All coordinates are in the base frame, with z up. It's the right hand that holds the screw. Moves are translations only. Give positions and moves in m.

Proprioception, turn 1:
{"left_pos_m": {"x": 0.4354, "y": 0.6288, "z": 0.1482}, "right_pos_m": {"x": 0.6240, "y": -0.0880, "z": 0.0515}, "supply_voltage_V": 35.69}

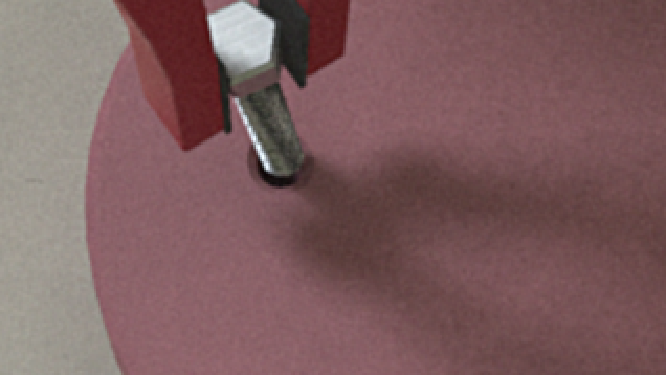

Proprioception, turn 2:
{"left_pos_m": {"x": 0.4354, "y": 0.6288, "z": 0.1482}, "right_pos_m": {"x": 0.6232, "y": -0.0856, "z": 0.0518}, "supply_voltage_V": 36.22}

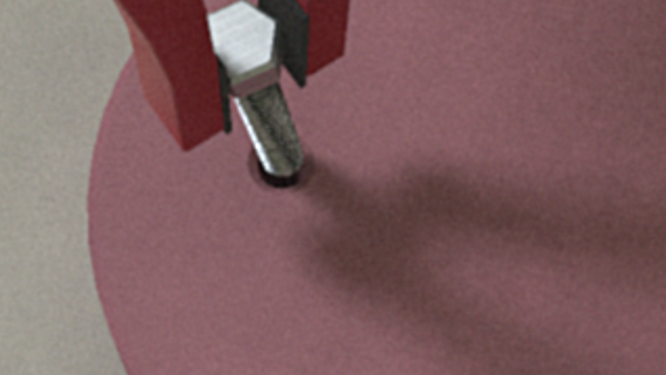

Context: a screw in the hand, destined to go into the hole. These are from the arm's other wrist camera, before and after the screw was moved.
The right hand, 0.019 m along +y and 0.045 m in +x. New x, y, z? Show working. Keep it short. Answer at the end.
Now at {"x": 0.6232, "y": -0.0856, "z": 0.0518}
Move by {"x": 0.0450, "y": 0.0190, "z": 0.0000}
x: 0.6232 + 0.0450 = 0.6682
y: -0.0856 + 0.0190 = -0.0666
z: 0.0518 + 0.0000 = 0.0518
Answer: {"x": 0.6682, "y": -0.0666, "z": 0.0518}
